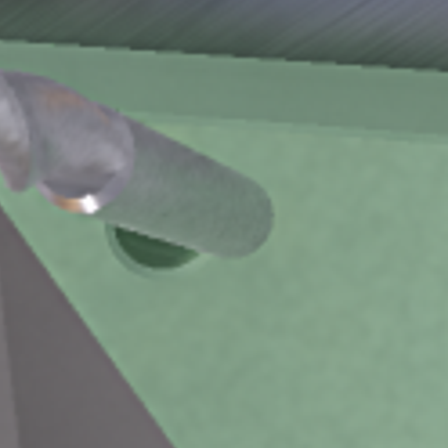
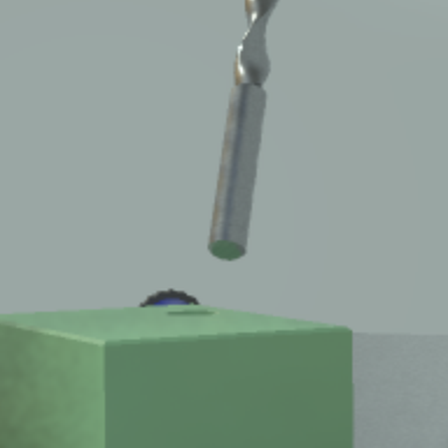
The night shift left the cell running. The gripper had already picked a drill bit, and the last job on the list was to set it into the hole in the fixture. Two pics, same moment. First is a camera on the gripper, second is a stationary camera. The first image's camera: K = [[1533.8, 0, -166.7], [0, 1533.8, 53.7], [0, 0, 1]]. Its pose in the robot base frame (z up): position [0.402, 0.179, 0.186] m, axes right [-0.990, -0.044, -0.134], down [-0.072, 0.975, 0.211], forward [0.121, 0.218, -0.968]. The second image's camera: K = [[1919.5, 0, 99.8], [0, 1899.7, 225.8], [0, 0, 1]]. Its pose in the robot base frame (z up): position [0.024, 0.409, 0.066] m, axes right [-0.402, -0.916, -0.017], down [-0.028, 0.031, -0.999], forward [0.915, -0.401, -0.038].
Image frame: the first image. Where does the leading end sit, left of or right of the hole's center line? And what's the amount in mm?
Right, 6.7 mm
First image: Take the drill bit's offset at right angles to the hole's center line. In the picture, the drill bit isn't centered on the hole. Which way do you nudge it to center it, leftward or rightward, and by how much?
Leftward, 6.7 mm
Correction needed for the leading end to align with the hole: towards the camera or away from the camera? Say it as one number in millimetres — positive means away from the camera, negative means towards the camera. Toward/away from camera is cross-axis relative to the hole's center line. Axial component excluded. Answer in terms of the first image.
3.6
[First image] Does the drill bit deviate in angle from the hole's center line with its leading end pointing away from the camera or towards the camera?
Away
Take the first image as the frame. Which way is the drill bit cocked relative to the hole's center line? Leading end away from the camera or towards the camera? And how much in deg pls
Away, 29°
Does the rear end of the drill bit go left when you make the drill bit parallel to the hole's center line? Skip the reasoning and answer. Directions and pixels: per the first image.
No
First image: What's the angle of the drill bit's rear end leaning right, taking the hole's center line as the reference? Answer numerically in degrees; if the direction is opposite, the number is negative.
-14
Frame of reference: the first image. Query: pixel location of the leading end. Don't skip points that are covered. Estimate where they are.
(232, 216)
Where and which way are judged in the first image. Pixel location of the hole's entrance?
(163, 226)
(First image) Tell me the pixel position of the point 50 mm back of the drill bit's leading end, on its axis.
(29, 135)
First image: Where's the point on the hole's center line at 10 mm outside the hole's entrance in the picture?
(170, 259)
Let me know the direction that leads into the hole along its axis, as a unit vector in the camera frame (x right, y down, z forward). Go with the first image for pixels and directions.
[0.13, -0.21, 0.97]
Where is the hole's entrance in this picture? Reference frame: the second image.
(192, 313)
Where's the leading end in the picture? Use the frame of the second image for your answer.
(226, 253)
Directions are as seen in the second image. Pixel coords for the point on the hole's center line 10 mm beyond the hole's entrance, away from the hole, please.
(191, 266)
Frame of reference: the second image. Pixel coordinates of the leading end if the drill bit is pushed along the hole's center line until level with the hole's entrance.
(227, 313)
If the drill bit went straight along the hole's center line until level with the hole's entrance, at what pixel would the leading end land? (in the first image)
(217, 177)
